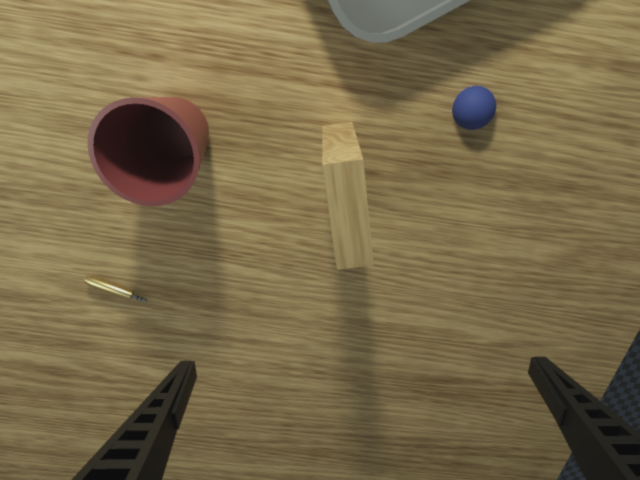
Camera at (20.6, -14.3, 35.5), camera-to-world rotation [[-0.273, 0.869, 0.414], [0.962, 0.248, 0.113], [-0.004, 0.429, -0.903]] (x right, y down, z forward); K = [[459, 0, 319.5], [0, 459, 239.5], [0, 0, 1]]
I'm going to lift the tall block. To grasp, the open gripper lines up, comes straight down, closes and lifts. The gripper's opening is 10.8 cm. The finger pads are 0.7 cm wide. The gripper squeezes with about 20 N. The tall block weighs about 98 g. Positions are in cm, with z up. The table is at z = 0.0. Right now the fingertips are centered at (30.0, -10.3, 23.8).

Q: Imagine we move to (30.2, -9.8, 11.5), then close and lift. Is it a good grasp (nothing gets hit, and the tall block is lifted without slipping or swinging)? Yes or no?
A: No
